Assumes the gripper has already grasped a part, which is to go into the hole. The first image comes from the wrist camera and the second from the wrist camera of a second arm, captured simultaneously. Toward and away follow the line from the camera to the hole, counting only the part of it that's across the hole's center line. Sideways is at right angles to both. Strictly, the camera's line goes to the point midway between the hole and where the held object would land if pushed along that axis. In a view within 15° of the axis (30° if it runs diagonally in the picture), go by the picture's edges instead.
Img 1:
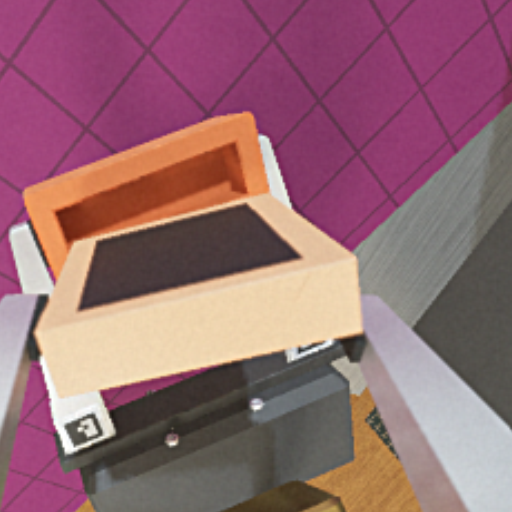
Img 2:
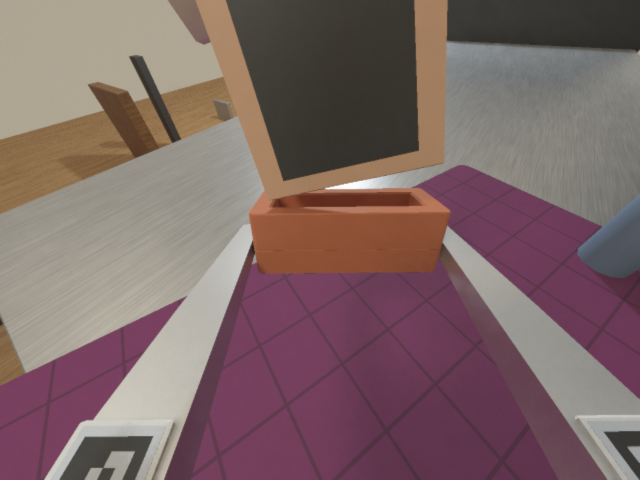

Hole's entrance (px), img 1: [155, 202]
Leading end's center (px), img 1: [174, 241]
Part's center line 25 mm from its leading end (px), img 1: [181, 269]
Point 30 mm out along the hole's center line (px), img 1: [187, 216]
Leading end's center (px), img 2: [349, 177]
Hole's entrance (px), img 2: [345, 199]
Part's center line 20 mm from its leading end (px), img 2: [337, 107]
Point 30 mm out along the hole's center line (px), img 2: [350, 107]
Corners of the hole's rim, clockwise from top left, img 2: [277, 193], [410, 192], [425, 205], [270, 206]
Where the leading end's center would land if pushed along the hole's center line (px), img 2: [348, 208]
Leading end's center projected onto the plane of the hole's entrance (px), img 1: [164, 235]
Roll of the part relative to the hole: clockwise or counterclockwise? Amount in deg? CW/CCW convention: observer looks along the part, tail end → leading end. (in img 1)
4 degrees clockwise
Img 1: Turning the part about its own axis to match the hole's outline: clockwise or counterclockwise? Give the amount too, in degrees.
4 degrees counterclockwise
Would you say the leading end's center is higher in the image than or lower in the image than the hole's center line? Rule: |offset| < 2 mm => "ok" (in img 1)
Lower
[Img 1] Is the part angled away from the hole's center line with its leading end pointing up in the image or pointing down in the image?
Up
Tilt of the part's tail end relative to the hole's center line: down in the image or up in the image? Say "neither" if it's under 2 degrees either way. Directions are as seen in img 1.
Down
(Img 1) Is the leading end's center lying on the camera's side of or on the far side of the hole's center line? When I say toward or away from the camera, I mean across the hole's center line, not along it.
Far side
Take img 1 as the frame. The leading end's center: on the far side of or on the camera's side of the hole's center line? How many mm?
6.7 mm to the far side
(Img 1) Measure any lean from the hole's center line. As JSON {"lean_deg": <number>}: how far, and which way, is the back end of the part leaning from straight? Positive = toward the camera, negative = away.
{"lean_deg": 9}
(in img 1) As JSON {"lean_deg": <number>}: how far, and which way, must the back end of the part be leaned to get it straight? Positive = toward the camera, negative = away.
{"lean_deg": -9}
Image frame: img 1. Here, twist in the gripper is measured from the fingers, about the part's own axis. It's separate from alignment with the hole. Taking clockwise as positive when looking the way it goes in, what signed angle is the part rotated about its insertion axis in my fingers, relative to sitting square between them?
-14°
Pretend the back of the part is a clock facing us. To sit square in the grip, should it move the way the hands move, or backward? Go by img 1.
It should move the way the hands move, 14°.
